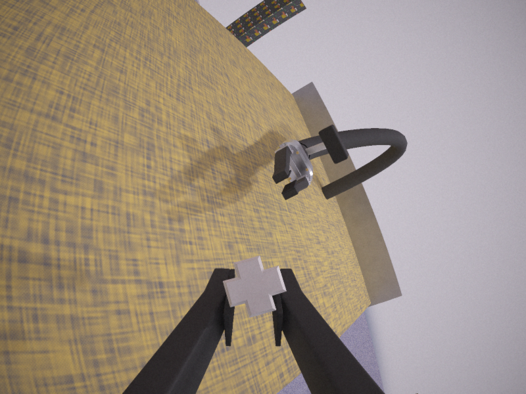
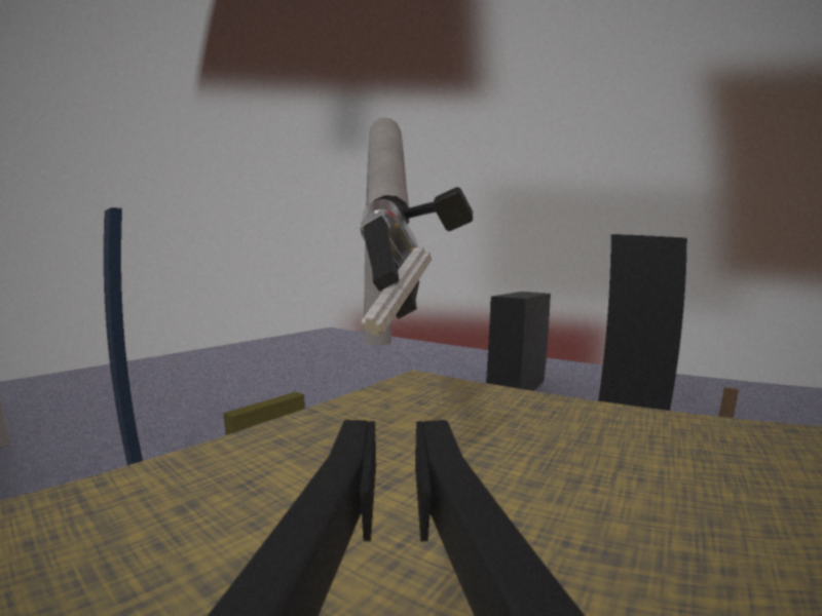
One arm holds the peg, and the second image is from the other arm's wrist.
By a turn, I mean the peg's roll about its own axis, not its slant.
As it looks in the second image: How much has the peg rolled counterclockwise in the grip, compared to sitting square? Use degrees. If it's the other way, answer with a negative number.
-16

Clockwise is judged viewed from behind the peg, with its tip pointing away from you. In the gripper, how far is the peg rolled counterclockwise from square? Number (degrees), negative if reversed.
16
